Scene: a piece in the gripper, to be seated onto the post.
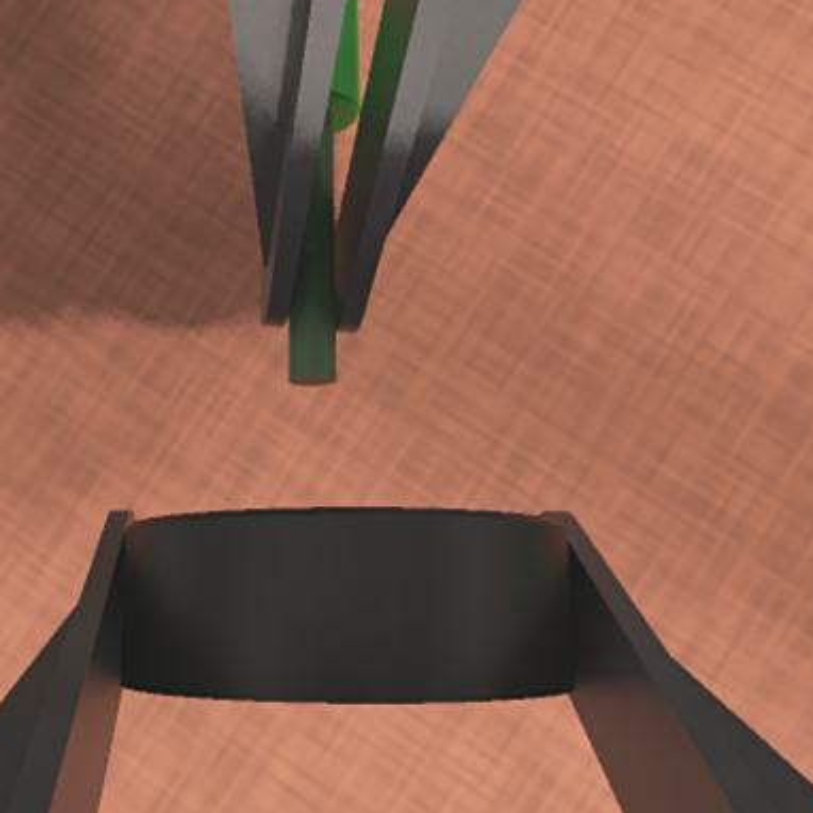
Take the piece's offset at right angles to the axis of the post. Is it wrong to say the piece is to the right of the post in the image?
No
